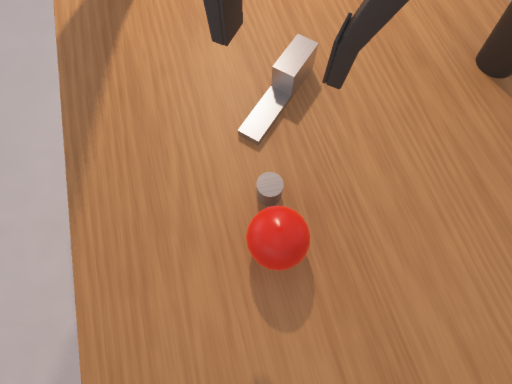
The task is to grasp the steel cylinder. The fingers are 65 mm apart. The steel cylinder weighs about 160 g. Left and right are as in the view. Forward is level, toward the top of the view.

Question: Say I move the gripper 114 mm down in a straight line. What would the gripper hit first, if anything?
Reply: Nothing
